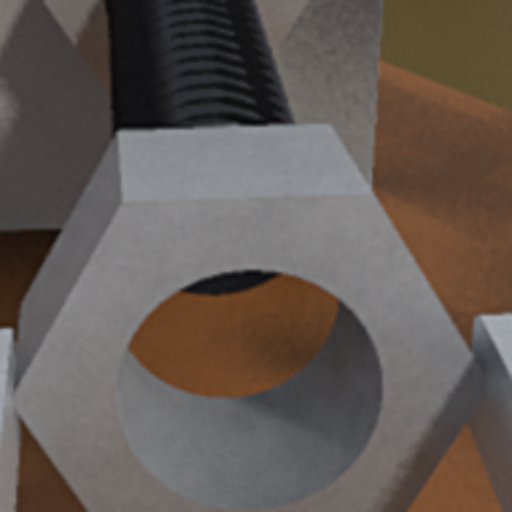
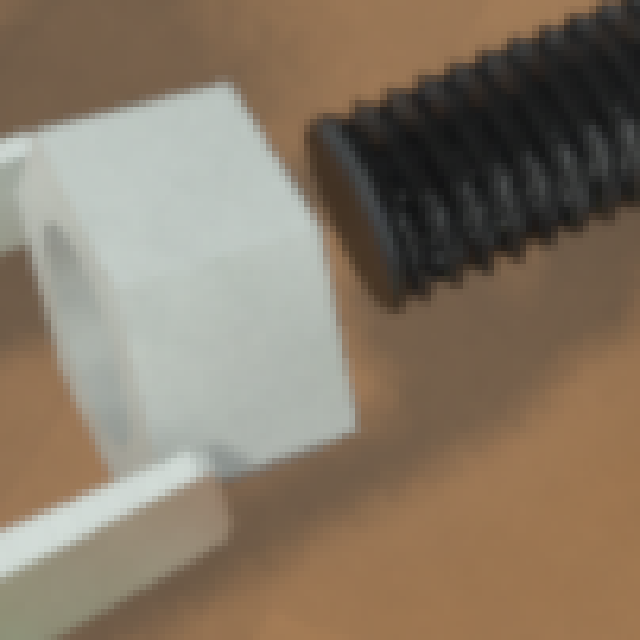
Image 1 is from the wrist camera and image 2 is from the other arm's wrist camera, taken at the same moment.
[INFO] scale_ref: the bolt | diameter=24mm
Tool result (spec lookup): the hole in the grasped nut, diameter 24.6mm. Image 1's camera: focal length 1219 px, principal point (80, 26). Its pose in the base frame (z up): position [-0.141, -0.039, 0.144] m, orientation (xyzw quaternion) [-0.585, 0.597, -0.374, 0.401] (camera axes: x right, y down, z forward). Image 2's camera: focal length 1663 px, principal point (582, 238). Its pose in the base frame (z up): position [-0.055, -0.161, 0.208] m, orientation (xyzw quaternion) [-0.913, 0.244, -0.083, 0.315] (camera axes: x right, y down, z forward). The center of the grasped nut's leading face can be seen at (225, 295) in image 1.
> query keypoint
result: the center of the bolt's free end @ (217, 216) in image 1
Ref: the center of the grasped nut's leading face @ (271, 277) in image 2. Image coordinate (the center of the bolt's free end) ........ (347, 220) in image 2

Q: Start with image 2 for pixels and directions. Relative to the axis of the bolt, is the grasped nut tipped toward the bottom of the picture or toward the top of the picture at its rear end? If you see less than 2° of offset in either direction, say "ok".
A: up

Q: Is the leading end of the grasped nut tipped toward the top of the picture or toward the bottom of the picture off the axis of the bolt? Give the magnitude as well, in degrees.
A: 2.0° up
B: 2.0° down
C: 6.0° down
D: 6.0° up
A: C

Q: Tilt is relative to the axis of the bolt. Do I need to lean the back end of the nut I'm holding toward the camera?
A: No.

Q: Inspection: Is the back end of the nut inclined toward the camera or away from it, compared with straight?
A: The back end is inclined 8.5° toward the camera.

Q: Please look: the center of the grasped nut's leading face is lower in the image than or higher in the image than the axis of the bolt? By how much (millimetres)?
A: lower, 2 mm

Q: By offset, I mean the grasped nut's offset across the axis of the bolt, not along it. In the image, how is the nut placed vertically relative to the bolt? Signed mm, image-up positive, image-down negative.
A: -2 mm

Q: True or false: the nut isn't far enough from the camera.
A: False

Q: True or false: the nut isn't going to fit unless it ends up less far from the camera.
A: True
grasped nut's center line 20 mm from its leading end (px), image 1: (249, 391)
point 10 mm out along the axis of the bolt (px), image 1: (226, 266)
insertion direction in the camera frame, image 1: [0.01, -0.40, 0.92]
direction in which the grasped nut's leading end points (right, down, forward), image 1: [0.01, -0.23, 0.97]
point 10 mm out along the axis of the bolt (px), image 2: (262, 256)
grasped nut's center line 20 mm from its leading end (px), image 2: (89, 333)
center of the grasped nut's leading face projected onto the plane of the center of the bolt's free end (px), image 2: (352, 243)
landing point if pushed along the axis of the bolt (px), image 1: (217, 245)

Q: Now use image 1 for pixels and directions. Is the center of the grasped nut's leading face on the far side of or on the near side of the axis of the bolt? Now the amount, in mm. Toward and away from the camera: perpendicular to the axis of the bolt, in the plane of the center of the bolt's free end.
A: far side, 4 mm

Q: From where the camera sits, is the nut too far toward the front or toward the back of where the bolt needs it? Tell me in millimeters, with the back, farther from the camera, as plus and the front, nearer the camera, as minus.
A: +4 mm
